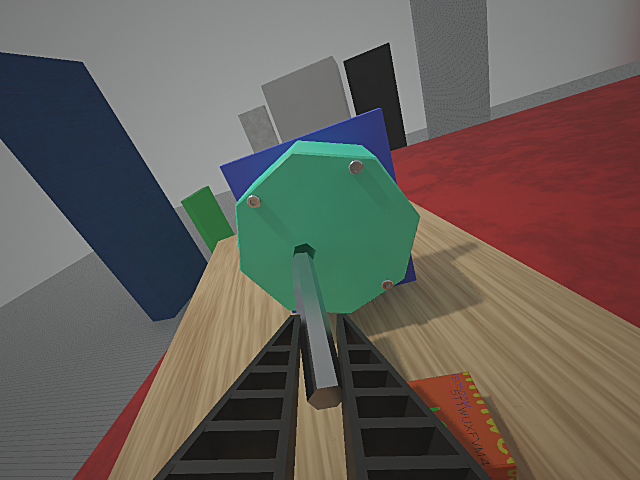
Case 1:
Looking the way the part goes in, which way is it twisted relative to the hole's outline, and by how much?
Clockwise, 18°

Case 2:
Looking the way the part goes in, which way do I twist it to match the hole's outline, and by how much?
Counterclockwise, 18°

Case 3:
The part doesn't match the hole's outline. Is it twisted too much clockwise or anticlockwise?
clockwise

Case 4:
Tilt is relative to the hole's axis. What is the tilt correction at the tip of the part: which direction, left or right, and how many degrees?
Right, 9°

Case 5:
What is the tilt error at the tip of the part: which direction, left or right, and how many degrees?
Left, 9°

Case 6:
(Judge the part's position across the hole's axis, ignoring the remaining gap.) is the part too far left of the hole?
yes
